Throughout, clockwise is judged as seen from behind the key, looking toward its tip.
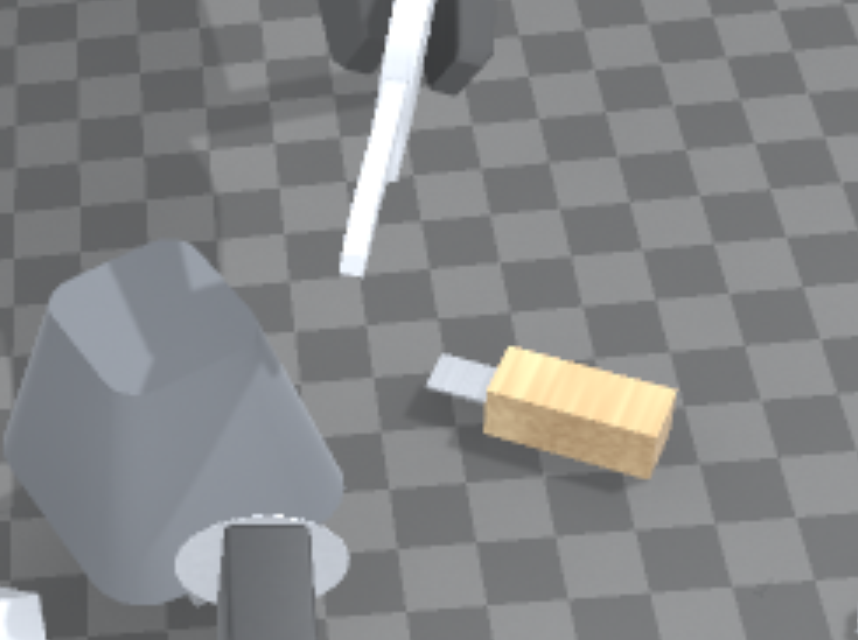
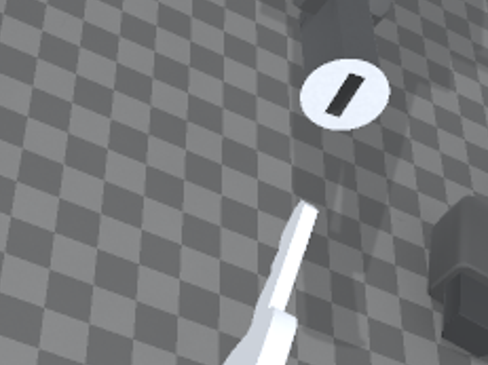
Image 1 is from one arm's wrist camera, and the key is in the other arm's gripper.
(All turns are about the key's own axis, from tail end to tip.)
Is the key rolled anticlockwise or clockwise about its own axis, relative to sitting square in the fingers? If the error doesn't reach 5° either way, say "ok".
Clockwise
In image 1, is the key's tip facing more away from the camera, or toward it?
Toward
